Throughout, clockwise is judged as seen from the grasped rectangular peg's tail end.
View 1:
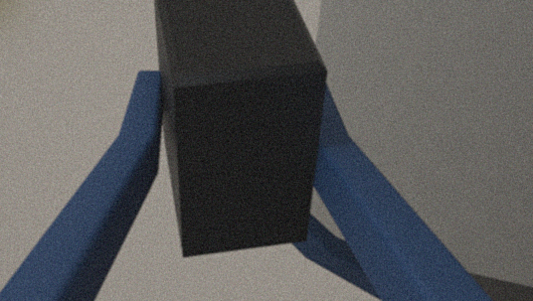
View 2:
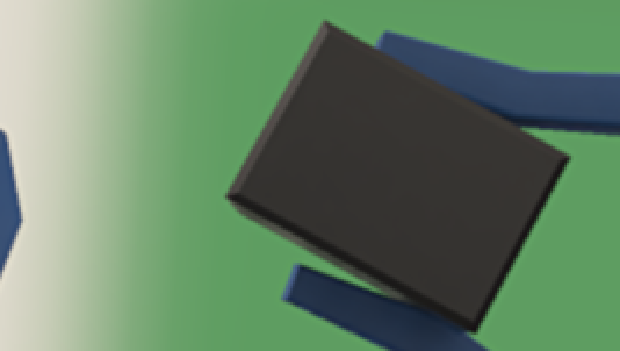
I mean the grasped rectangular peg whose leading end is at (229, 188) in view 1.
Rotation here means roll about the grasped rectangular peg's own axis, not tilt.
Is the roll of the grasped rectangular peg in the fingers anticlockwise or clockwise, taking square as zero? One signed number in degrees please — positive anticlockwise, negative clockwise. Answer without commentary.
9
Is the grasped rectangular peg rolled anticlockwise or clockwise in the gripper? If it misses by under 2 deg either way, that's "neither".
anticlockwise
